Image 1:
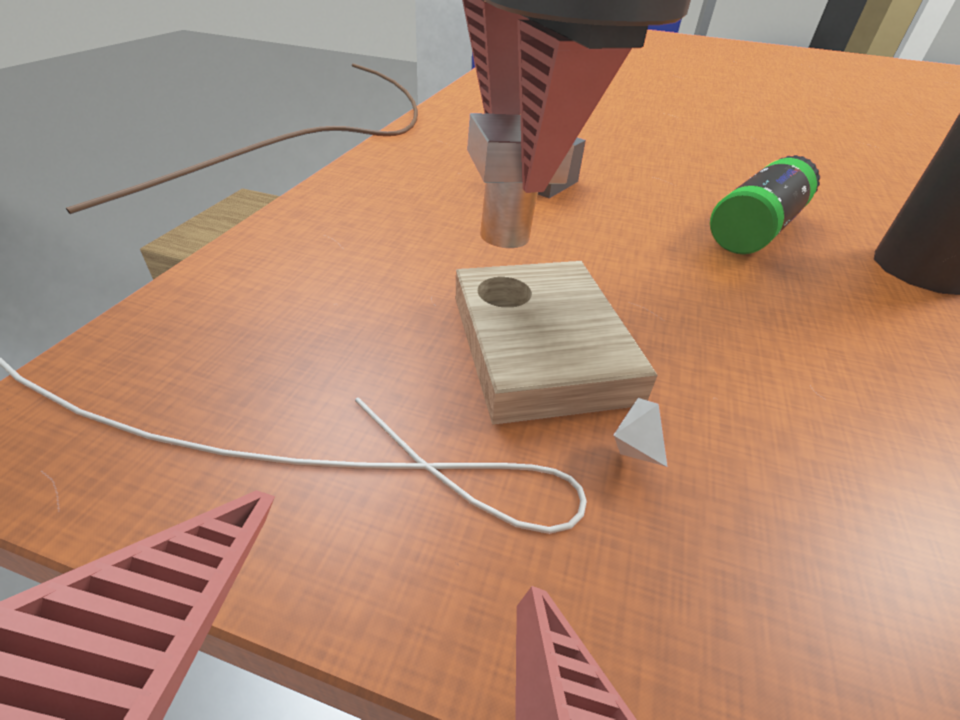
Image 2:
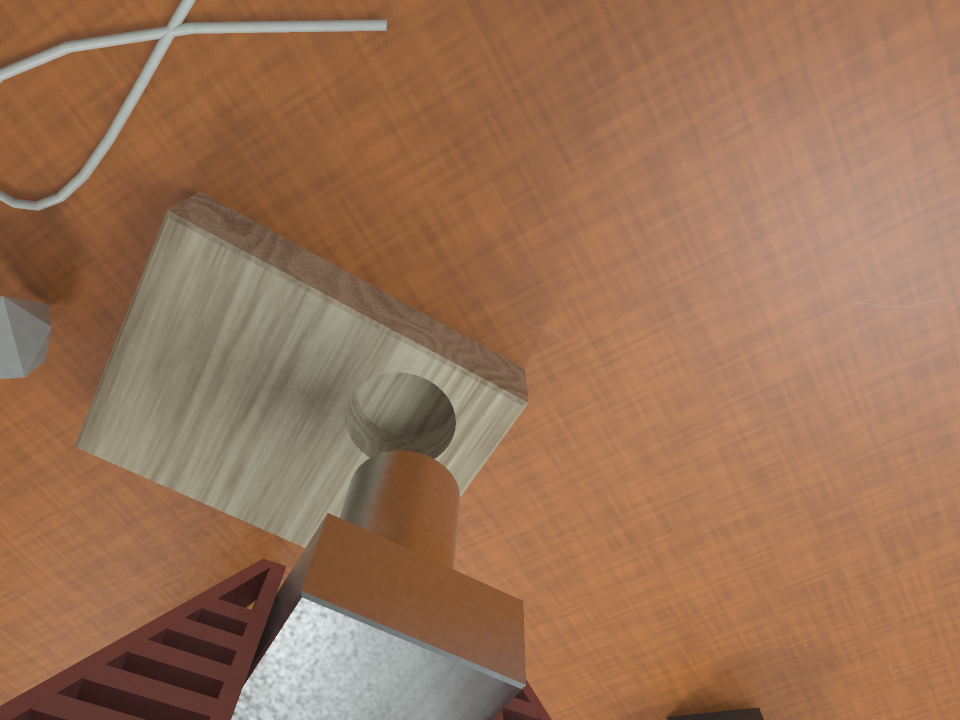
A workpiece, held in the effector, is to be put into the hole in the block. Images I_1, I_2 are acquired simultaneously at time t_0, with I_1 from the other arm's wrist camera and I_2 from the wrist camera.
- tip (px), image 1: x=504, y=236
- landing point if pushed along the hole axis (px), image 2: x=417, y=424
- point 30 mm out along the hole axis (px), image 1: x=510, y=236
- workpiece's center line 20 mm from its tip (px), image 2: x=390, y=567
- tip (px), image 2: x=404, y=495
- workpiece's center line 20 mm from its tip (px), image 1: x=510, y=194
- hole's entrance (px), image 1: x=504, y=291
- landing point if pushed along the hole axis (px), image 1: x=499, y=287
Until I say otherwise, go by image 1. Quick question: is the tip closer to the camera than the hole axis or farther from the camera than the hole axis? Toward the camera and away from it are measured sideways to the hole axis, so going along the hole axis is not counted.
farther
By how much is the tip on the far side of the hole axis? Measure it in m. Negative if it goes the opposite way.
0.0033
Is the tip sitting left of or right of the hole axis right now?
left
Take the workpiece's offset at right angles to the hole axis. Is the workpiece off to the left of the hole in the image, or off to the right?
It's off to the left.
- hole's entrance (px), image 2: x=400, y=421
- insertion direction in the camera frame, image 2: [0.01, -0.44, 0.90]
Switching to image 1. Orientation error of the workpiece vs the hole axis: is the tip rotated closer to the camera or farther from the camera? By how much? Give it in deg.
1 degree closer
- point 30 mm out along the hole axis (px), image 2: x=384, y=497
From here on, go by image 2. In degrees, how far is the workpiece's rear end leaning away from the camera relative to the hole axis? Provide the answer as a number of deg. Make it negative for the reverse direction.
3
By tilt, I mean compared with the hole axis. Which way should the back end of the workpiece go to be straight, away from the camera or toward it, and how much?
Toward the camera, 3 degrees.
